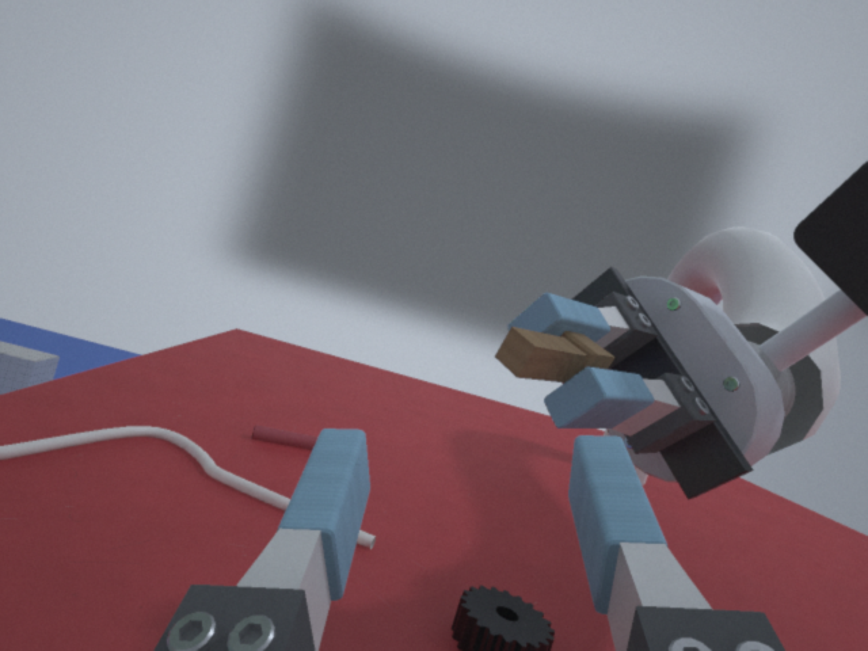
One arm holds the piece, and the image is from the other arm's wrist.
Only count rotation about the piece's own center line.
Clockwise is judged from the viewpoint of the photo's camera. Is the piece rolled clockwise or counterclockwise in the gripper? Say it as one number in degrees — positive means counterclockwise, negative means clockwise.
+22
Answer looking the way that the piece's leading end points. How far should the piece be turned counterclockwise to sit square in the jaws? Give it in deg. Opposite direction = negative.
+22
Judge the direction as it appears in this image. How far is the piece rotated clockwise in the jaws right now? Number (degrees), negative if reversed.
-22
